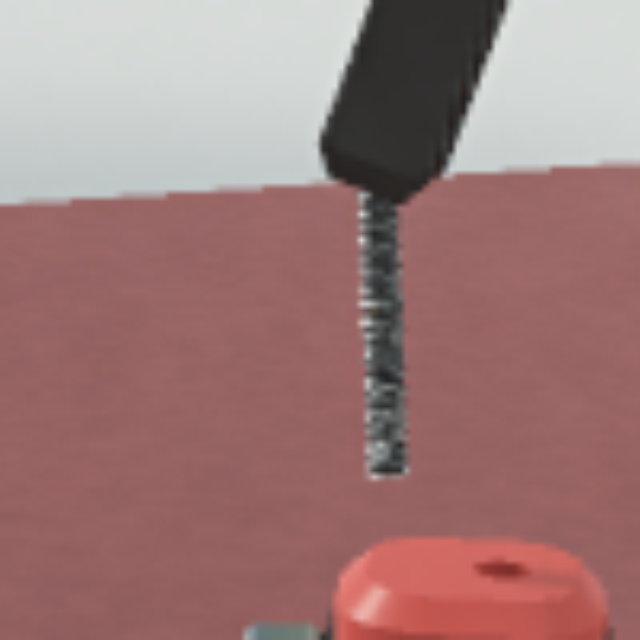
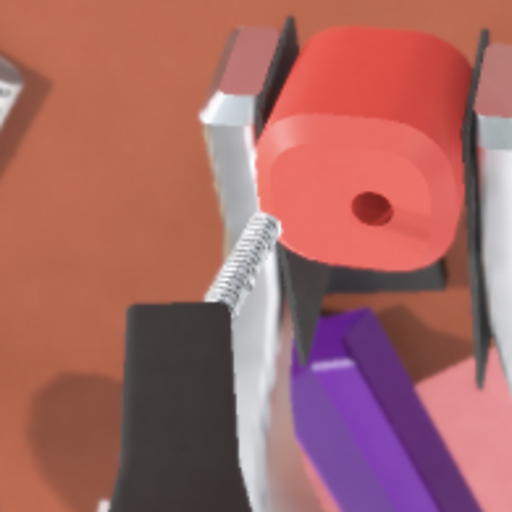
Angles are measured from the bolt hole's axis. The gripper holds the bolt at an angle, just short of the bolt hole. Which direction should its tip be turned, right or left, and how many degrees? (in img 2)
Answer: Left, 4.5 degrees

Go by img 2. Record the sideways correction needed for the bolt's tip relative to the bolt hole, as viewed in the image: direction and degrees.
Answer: Left, 4.5°

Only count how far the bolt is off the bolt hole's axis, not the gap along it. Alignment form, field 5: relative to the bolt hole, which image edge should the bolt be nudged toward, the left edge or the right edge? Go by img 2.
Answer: Right edge
